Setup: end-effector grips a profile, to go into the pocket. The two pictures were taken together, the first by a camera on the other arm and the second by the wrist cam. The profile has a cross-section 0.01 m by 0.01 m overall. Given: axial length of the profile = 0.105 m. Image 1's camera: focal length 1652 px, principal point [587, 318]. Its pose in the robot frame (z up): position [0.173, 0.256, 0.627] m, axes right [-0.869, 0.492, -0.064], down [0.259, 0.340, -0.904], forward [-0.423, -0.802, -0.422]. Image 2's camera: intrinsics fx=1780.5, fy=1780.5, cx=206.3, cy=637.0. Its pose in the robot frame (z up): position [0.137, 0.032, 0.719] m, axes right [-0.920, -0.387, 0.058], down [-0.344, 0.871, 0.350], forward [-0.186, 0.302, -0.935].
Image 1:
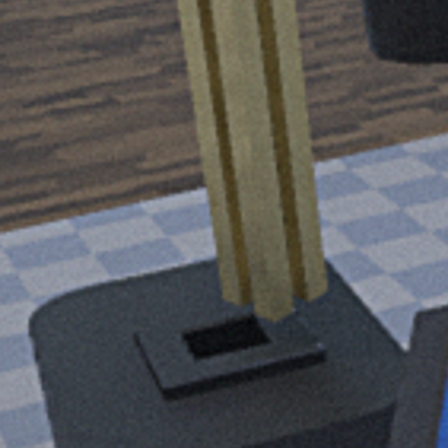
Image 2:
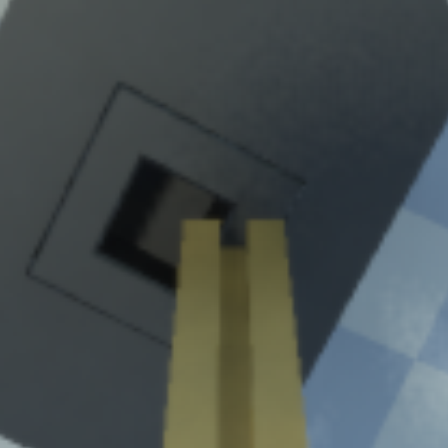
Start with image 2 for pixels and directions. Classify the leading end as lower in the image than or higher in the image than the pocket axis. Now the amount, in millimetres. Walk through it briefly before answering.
Leading end at [233, 269], pocket at [165, 229]
Gap along the axis ≈ 4.2 mm
Pushed straight in, it lands at [230, 263]
Its miss has a component of 34.1 px toward the bottom of the picture
Scale that way ≈ 9.79 px/mm
Offset = 34.1 / 9.79 = 3.5 mm
Final answer: 3.5 mm lower

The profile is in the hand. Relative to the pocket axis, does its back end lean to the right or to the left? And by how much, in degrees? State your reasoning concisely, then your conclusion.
Leading end at [233, 269]
30 mm back along its center line: [234, 364]
If it were straight, that would be at [258, 324]
The difference has a component of 24.0 px to the left
At about 11.55 px/mm, that's 24.0 / 11.55 = 2.1 mm
Its back end leans asin(2.1 / 30) = 4° that way, so its leading end points to the right
Final answer: 4° left

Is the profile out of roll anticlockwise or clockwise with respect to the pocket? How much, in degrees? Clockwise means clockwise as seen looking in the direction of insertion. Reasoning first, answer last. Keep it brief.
Across its leading end, its midline runs from [184, 269] to [282, 269]
Matched to the pocket, that would run from [189, 246] to [276, 292]
So it's rolled about 28° anticlockwise
Final answer: 28° anticlockwise

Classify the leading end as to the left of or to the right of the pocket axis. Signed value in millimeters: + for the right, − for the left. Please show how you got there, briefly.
Leading end at [233, 269], pocket at [165, 229]
Gap along the axis ≈ 4.2 mm
Pushed straight in, it lands at [230, 263]
Its miss has a component of 65.3 px to the right
Scale that way ≈ 9.65 px/mm
Offset = 65.3 / 9.65 = 6.8 mm
Final answer: 6.8

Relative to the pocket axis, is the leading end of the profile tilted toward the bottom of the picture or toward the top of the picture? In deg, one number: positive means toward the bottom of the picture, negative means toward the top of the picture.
-7

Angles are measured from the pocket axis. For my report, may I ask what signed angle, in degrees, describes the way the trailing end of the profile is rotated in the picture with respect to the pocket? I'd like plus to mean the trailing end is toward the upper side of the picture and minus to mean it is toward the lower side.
-7°
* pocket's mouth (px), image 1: [225, 335]
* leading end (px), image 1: [275, 294]
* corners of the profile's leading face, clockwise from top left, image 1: [223, 299], [276, 268], [327, 290], [274, 322]
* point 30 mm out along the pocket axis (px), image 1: [189, 126]
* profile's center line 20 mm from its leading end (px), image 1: [258, 164]
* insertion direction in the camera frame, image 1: [0.06, 0.90, 0.42]
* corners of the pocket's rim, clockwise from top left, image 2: [143, 159], [233, 207], [186, 297], [97, 251]
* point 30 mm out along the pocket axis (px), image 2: [177, 276]
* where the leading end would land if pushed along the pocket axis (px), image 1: [280, 322]
